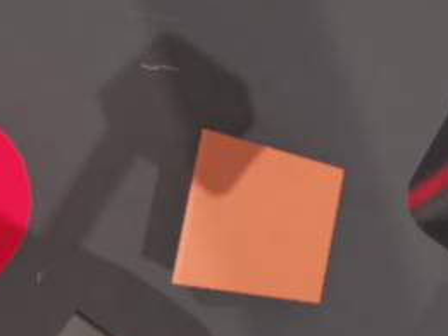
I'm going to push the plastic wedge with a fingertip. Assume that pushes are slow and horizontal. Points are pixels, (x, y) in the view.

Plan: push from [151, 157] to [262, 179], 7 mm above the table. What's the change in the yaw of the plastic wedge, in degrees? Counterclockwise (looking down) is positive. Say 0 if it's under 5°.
-45
